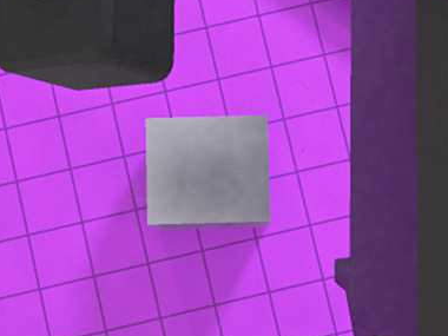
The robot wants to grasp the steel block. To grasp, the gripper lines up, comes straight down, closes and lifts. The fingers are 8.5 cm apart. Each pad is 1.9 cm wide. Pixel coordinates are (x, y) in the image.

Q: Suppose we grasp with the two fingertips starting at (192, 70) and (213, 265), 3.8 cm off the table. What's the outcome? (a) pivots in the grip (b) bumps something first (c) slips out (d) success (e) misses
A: d
